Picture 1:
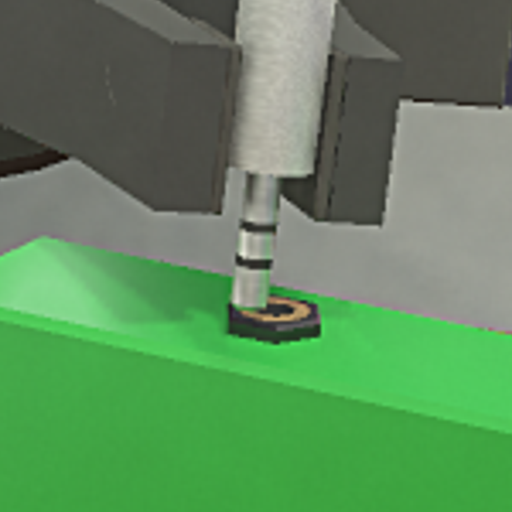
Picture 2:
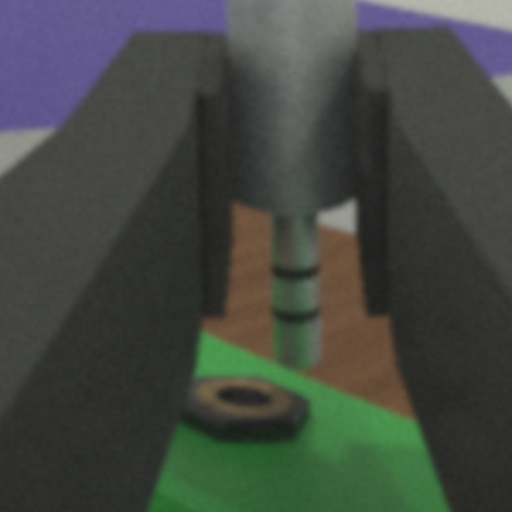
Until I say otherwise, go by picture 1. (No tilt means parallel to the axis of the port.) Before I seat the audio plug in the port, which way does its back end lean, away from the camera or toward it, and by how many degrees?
Away from the camera, by 7 degrees.

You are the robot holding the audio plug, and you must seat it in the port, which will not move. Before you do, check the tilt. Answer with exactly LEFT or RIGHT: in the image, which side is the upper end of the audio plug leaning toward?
RIGHT

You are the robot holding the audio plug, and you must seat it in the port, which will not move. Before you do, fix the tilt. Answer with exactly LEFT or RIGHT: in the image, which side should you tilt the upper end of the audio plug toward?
LEFT

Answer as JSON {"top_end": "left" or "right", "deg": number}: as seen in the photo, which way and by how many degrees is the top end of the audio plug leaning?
{"top_end": "right", "deg": 5}

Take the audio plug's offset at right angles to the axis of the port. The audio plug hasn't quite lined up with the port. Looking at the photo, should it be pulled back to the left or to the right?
It should be pulled back to the right.

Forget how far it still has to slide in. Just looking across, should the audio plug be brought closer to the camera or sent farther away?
farther away

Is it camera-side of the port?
Yes.
